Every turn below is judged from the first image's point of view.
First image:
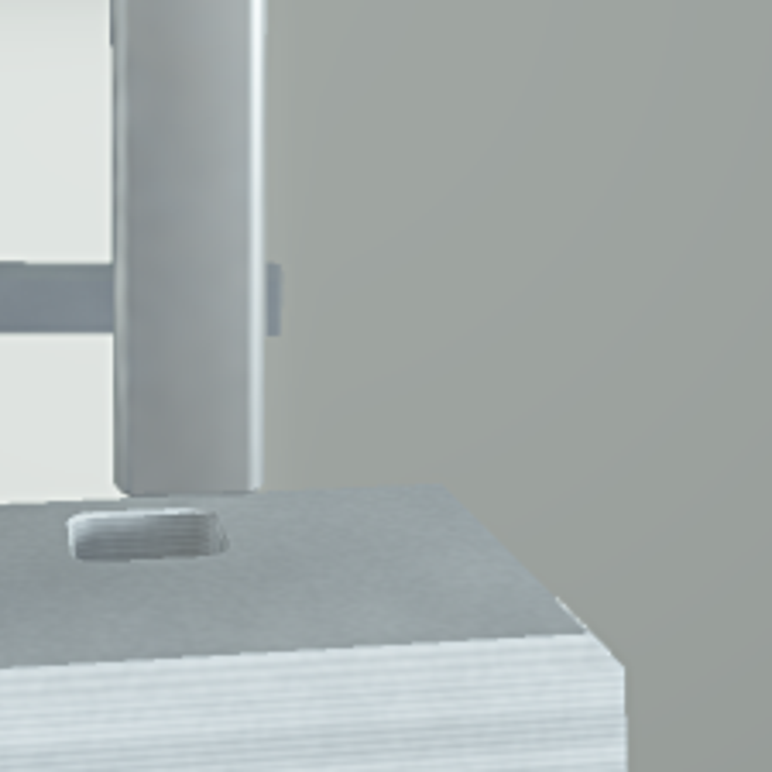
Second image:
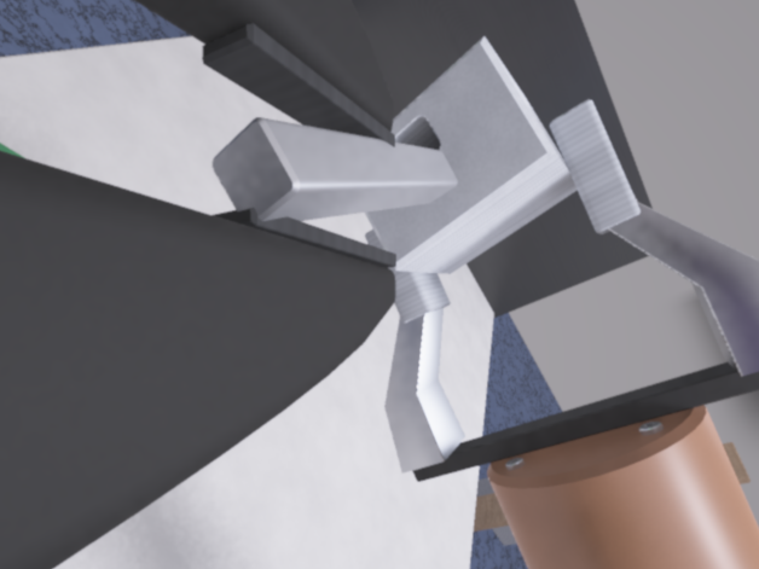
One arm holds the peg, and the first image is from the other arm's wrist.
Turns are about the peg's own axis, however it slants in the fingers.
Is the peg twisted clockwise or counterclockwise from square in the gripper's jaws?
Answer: counterclockwise
